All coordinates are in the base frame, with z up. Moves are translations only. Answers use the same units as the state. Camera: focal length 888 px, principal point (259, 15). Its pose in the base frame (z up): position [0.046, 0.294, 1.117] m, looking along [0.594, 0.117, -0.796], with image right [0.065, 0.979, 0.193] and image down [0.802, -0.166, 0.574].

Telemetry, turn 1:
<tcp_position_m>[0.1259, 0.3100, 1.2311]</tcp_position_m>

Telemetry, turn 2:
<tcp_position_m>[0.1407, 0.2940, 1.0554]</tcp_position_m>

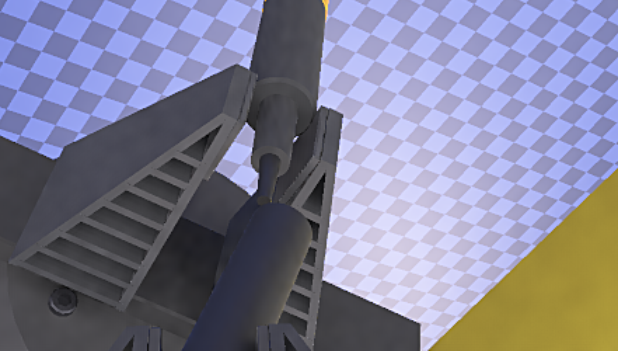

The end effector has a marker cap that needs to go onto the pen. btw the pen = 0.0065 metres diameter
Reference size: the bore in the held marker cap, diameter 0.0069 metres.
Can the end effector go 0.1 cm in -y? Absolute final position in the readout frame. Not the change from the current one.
[0.1407, 0.2930, 1.0554]
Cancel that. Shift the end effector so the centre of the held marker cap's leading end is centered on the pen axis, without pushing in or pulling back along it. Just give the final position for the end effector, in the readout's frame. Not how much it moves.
[0.1370, 0.2917, 1.0541]
